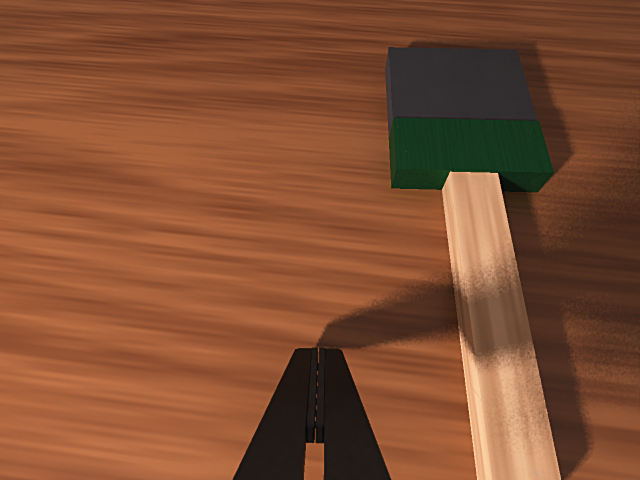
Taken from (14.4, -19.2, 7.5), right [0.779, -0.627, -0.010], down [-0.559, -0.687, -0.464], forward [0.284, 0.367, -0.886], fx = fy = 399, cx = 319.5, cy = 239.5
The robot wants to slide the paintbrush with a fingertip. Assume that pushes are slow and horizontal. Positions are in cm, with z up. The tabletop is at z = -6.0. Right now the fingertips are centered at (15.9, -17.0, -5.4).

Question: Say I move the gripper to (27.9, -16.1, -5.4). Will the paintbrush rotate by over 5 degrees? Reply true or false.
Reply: true
